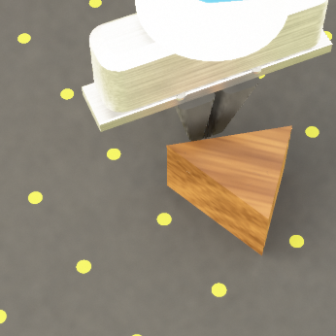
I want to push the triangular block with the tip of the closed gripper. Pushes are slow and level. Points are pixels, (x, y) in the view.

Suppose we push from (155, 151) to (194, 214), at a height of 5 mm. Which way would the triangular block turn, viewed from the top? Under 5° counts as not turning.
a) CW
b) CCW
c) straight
b

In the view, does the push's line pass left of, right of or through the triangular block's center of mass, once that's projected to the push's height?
Left of it
